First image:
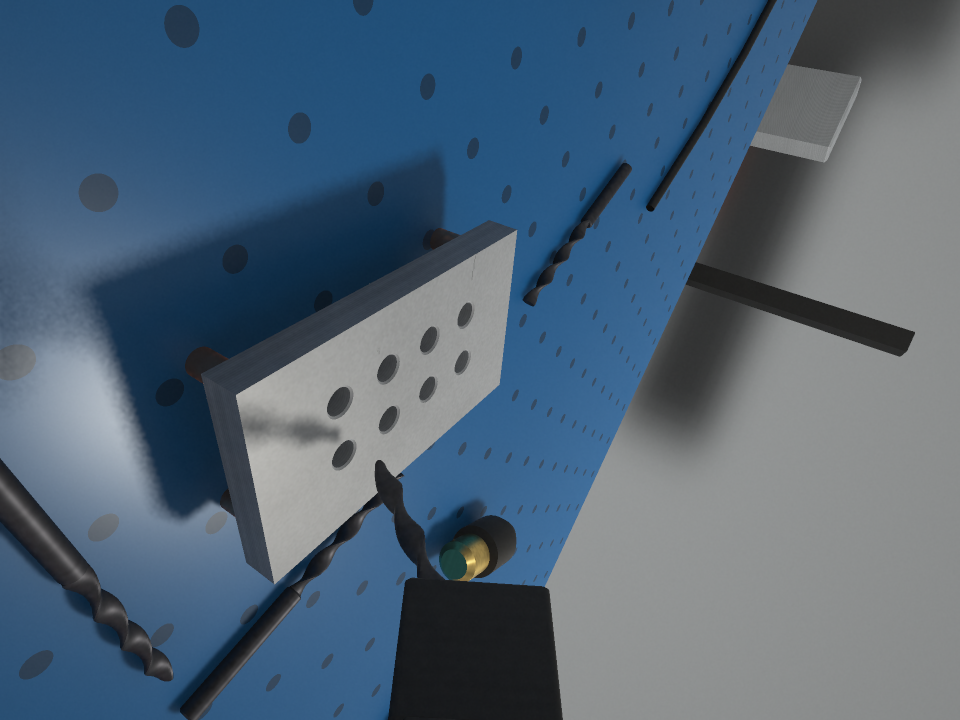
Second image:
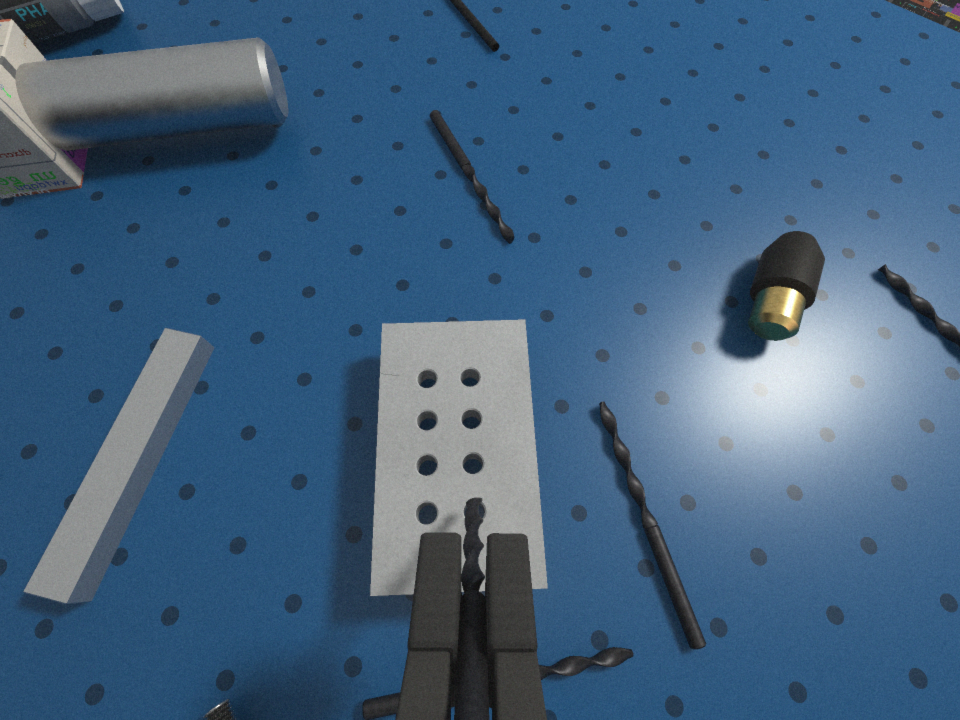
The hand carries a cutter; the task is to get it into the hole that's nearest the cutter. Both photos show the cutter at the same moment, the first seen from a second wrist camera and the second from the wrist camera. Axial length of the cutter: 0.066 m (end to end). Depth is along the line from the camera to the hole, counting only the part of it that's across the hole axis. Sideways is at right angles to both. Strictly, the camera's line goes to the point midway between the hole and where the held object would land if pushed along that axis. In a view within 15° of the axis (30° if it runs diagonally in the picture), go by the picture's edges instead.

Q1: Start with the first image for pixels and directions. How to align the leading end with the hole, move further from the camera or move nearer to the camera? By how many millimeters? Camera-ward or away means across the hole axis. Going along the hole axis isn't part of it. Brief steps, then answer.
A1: Leading end at x=380, y=468, hole at x=344, y=454
Gap along the axis ≈ 6.9 mm
Pushed straight in, it lands at x=350, y=450
Its miss has a component of 2.8 px further from the camera
Scale that way ≈ 3.04 px/mm
Offset = 2.8 / 3.04 = 0.9 mm
Answer: Nearer, 0.9 mm
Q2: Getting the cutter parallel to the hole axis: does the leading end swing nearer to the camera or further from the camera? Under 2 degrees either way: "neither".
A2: Nearer
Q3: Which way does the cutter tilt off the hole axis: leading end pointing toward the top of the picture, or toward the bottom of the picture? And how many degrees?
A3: Up, 24 degrees
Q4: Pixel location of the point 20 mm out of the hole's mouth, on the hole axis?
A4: x=436, y=510
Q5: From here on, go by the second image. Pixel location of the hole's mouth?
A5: x=474, y=511
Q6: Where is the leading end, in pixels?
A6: x=474, y=501
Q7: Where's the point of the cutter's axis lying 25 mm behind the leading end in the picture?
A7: x=473, y=560
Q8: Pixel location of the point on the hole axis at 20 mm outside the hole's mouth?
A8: x=474, y=501
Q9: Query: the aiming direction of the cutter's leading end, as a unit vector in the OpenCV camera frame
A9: [-0.01, -0.15, 0.99]
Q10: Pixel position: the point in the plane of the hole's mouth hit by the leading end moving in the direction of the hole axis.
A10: x=474, y=504
